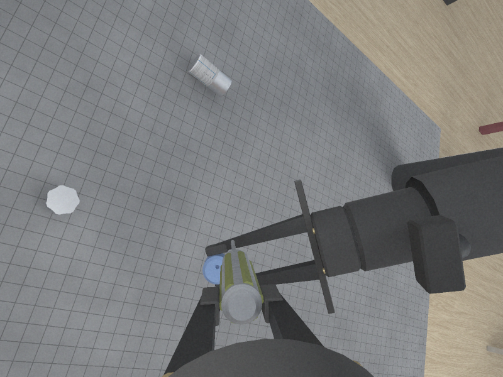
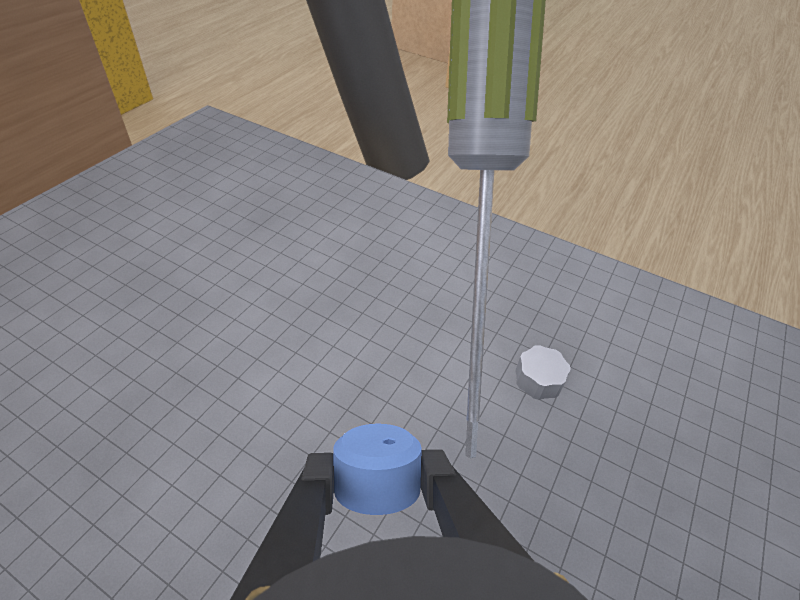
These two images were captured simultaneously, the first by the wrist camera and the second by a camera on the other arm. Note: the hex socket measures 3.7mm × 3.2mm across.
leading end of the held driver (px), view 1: x=232, y=241

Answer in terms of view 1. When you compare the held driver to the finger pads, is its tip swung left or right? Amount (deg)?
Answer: 0.0°

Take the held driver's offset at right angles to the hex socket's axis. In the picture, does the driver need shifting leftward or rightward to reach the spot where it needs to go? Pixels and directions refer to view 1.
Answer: It needs shifting leftward.

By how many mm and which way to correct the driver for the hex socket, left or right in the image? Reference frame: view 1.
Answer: 14 mm left
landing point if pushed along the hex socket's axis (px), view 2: x=469, y=474
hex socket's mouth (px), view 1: x=217, y=267
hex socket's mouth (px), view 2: x=389, y=441
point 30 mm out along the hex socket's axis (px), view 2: x=390, y=341
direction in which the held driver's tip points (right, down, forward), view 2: [-0.02, 0.97, 0.25]
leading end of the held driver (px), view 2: x=470, y=455
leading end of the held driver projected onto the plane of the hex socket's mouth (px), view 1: x=232, y=240
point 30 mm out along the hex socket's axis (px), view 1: x=215, y=277

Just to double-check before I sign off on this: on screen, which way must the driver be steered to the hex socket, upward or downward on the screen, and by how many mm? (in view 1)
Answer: Downward, 24 mm

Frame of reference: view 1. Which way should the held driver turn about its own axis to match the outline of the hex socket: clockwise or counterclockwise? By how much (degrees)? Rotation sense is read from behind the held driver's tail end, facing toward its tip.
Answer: Hard to tell from this view: probably between 13.0° clockwise and 30.0° counterclockwise. A closer look or another angle would help.

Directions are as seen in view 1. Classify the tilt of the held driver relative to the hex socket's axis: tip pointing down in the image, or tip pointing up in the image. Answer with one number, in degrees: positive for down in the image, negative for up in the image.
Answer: 0.7

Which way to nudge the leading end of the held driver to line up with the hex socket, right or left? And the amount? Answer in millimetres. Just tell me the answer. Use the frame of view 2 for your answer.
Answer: left, 22 mm

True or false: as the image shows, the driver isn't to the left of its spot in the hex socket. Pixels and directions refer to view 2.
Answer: True

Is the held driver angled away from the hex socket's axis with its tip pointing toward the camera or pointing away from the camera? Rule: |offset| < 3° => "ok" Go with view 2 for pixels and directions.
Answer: ok
